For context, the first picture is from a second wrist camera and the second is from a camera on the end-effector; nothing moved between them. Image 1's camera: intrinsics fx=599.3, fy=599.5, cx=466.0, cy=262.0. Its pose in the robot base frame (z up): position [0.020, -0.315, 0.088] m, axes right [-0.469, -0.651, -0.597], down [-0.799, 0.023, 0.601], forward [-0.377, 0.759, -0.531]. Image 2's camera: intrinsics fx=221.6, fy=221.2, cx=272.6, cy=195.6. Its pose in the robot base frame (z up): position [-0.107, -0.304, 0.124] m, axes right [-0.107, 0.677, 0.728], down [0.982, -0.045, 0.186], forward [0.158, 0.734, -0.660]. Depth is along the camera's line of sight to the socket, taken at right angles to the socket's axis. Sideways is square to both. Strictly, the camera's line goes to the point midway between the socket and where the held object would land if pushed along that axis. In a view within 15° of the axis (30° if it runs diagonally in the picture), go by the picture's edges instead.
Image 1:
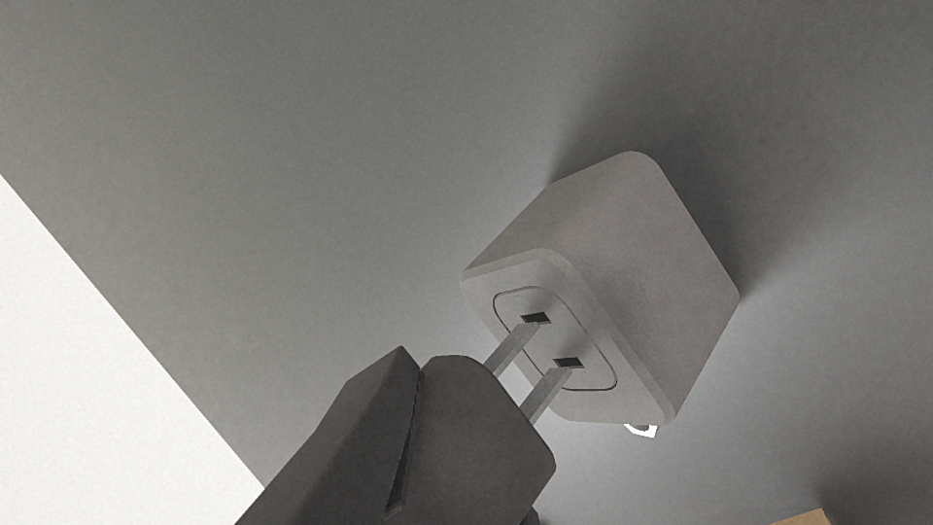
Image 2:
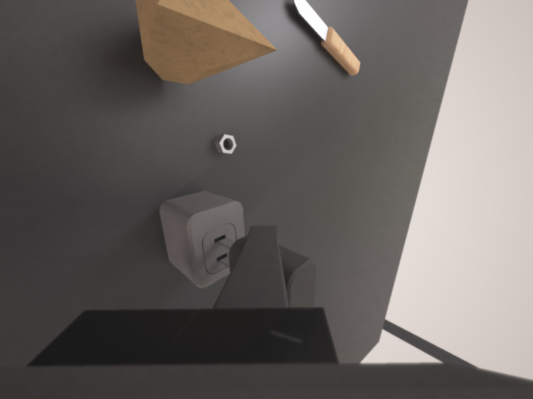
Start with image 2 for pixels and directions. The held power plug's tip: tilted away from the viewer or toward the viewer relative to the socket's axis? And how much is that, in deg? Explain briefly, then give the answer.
If it were straight, the held power plug would be seen about 42° from end-on
It's seen about 43° from end-on
Its back end leans 43 - 42 = 1° away from the viewer, so its tip points toward the viewer
Final answer: toward, 1°
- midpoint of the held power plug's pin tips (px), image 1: x=546, y=347
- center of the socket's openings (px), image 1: x=552, y=341
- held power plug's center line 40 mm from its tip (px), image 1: x=425, y=495
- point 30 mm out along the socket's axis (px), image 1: x=469, y=447
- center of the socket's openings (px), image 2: x=221, y=248
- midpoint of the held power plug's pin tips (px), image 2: x=223, y=249
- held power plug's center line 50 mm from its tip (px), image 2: x=288, y=287
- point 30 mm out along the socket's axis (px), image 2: x=254, y=268
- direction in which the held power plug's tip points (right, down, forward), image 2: [-0.74, -0.19, 0.65]
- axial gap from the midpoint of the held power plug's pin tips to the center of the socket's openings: 1.9 mm
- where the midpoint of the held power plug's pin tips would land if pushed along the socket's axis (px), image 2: x=221, y=248
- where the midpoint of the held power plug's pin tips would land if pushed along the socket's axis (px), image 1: x=550, y=341
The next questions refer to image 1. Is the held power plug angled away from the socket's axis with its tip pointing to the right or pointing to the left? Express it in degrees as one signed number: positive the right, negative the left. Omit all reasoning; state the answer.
1
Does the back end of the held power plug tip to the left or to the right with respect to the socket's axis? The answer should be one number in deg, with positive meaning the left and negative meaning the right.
1
